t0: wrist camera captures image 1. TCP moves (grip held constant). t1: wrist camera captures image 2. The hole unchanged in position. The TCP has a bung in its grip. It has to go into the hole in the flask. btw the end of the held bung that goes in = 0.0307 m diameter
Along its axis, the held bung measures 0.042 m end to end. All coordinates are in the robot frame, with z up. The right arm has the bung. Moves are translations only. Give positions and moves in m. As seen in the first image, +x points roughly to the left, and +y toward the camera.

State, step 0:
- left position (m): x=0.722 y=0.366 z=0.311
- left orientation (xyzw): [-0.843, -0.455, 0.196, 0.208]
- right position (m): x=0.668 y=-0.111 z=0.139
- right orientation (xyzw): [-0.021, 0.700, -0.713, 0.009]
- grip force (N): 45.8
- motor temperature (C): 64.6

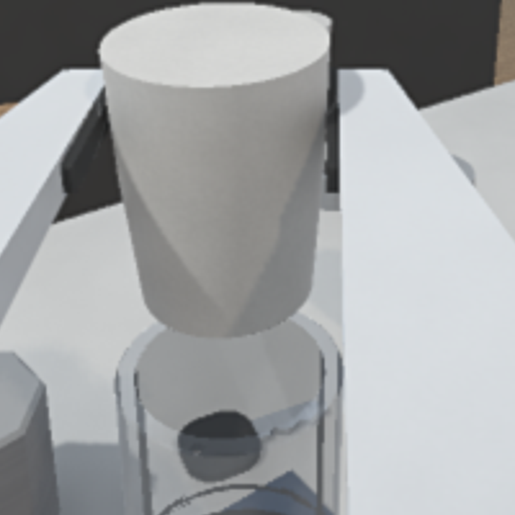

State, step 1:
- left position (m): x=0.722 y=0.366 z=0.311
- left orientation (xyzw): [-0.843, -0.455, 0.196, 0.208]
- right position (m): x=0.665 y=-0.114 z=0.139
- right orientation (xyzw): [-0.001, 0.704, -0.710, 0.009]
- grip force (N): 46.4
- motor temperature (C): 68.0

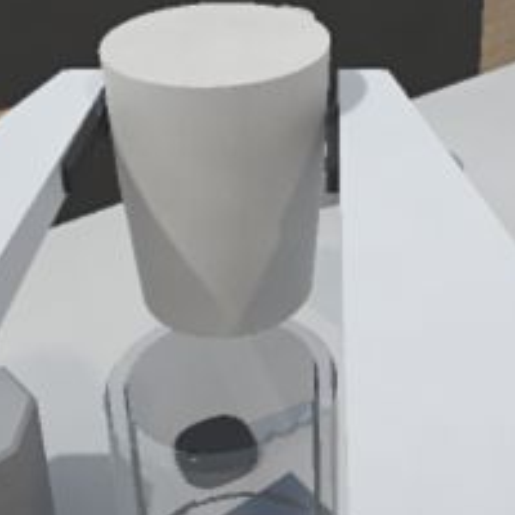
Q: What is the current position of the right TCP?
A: x=0.665 y=-0.114 z=0.139
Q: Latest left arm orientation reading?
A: [-0.843, -0.455, 0.196, 0.208]
